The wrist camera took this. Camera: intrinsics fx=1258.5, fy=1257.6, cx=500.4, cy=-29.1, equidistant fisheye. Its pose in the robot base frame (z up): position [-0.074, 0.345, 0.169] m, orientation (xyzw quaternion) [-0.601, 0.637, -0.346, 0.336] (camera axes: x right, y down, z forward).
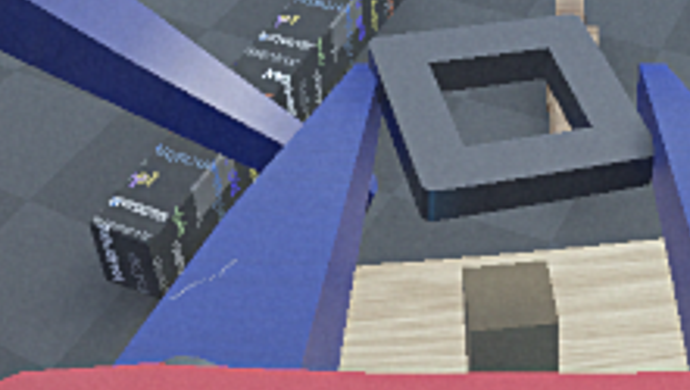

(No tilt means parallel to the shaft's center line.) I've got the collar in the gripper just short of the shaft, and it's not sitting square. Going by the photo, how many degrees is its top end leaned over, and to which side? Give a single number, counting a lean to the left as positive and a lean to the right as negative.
-5°

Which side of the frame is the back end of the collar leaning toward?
Right

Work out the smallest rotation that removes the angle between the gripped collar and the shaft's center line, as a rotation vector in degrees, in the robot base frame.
[-5, 2, 0]

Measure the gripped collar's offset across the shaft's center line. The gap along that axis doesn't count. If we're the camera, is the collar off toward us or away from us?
away from us

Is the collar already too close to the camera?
No

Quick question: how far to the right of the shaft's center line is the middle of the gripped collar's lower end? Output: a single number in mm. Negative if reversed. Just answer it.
-0.3

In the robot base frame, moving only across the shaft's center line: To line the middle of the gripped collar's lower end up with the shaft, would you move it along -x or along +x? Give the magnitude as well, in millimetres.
-x, 4.4 mm

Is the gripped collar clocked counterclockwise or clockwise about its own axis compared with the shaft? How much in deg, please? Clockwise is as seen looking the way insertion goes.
counterclockwise, 11°

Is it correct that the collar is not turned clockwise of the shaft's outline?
Yes

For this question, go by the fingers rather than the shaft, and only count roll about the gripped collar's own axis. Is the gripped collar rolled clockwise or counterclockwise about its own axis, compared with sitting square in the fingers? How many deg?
counterclockwise, 18°

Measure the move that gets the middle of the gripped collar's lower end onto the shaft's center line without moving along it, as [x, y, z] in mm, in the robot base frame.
[-4.4, -0.1, 0.0]

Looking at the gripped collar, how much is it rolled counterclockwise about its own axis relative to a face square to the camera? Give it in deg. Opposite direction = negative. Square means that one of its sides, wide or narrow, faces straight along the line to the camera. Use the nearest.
22
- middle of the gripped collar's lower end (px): (504, 126)
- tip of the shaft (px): (509, 294)
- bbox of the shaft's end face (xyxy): [461, 259, 559, 331]
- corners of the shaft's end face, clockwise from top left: (461, 267), (547, 259), (559, 322), (469, 331)
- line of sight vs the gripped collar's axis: 49°
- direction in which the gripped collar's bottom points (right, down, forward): [-0.08, 0.83, 0.56]
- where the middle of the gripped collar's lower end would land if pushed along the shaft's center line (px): (506, 269)
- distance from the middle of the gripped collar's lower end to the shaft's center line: 4.4 mm
